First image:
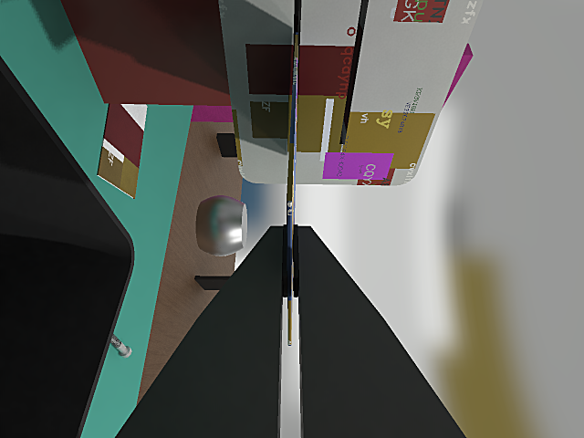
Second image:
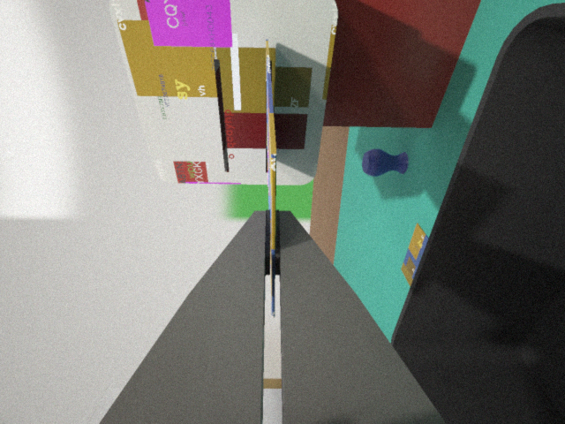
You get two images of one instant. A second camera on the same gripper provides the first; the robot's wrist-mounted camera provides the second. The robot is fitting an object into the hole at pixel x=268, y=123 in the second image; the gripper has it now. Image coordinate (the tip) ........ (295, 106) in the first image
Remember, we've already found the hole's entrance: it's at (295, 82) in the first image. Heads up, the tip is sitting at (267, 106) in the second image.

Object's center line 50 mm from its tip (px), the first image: (293, 186)
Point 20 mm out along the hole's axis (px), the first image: (296, 107)
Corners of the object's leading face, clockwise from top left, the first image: (295, 36), (298, 36), (296, 158), (294, 158)
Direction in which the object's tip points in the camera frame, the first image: [0.03, -0.71, 0.70]
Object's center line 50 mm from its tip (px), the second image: (270, 168)
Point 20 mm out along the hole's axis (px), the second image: (268, 143)
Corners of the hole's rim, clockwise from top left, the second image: (266, 60), (272, 60), (270, 172), (265, 172)
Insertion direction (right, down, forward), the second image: [0.00, -0.63, 0.78]
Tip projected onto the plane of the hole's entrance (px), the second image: (267, 104)
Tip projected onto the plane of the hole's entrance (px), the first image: (295, 104)

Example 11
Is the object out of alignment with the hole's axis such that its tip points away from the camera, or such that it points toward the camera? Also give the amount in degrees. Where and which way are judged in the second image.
Toward, 1°

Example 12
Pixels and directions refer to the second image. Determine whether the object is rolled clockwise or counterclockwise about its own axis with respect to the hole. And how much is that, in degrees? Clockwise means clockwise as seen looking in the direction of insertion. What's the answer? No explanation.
Counterclockwise, 1°

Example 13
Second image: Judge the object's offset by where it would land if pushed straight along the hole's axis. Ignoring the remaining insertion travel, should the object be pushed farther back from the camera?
Yes.

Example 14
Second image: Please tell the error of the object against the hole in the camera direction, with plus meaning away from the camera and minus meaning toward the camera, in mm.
-9 mm

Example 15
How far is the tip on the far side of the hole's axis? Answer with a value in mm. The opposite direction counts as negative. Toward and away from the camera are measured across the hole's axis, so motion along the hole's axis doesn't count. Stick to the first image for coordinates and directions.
9

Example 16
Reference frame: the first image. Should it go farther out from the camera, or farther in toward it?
Farther in toward the camera, 9 mm.
